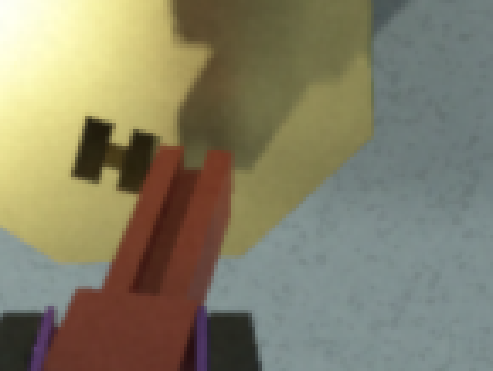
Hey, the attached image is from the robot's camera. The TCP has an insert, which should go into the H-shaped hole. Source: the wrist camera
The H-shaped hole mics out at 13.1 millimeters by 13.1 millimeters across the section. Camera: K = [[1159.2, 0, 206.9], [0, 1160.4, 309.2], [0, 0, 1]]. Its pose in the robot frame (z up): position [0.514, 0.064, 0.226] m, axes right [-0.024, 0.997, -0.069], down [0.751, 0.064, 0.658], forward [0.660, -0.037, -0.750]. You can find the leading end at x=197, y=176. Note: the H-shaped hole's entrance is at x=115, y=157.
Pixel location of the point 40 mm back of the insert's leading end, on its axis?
x=144, y=327
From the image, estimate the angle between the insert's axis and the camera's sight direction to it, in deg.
34°
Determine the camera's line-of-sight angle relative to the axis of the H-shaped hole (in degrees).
35°
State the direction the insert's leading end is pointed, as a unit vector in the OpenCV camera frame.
[0.18, -0.62, 0.76]
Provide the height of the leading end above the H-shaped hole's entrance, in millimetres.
6 mm
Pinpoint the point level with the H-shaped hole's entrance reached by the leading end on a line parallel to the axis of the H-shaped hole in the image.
x=200, y=156
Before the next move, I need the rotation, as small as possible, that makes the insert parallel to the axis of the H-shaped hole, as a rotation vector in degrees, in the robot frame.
[-6, 2, 0]
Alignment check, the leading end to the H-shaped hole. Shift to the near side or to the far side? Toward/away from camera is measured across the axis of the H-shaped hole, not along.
Far side
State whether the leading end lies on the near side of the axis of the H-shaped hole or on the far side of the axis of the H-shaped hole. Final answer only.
Near side
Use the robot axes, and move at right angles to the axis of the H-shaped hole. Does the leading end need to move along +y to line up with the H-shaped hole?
No
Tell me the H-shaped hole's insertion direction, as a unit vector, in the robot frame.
[0.00, 0.00, -1.00]
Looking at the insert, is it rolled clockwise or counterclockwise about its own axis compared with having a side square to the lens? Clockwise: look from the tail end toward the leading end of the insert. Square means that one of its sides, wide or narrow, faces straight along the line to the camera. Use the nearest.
Counterclockwise
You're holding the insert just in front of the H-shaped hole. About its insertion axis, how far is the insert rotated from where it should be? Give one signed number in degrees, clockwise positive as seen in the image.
-17°
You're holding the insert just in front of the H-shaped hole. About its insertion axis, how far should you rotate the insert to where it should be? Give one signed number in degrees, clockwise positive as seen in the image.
+17°
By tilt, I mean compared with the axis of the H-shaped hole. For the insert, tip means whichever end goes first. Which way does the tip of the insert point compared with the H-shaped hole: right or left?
Right
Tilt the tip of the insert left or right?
Left
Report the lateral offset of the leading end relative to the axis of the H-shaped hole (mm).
15 mm
